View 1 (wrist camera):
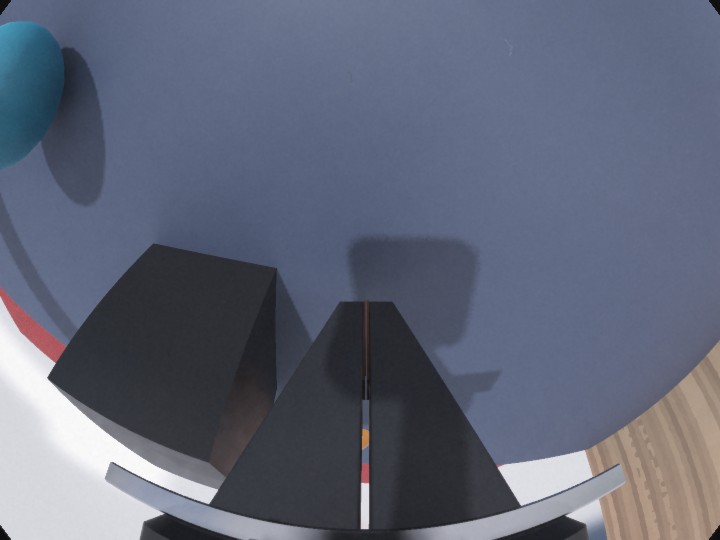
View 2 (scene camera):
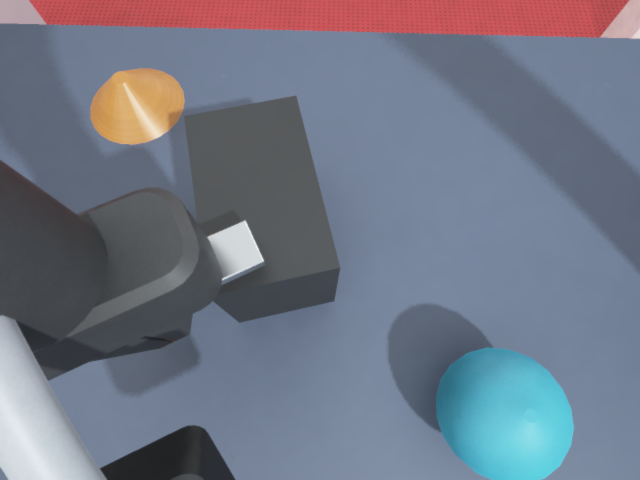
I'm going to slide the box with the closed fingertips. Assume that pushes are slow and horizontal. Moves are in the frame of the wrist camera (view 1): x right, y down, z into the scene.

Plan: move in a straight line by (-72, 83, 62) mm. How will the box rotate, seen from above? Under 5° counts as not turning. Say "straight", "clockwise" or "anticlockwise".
clockwise
